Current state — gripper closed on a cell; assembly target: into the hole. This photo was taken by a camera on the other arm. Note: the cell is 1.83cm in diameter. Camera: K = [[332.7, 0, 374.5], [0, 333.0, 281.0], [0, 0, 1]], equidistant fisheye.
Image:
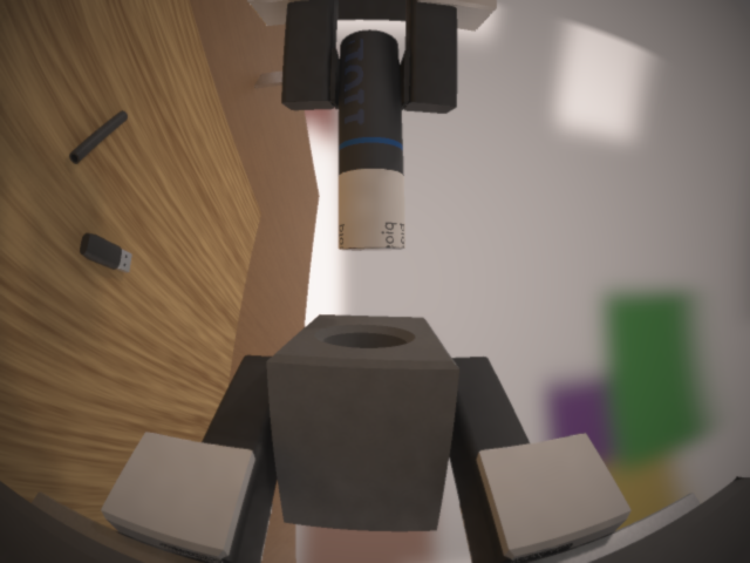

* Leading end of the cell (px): (371, 249)
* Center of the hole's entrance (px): (364, 334)
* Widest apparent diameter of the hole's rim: 85 px
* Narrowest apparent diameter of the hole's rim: 20 px
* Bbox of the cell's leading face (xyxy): [338, 248, 405, 250]
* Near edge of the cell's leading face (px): (372, 248)
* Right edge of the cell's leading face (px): (405, 249)
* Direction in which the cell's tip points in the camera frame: [0.02, 1.00, 0.07]
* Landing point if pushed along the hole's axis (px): (370, 322)
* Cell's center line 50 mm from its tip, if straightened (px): (376, 83)
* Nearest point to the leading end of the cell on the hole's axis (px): (367, 248)

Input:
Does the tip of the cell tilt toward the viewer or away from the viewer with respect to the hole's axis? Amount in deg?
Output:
0°

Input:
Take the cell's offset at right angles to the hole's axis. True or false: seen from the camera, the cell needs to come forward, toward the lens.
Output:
True

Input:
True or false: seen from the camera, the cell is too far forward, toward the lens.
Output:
False

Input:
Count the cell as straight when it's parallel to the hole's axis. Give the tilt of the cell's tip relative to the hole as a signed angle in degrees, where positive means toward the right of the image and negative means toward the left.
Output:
+2°
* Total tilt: 2°
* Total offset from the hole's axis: 14.9 mm
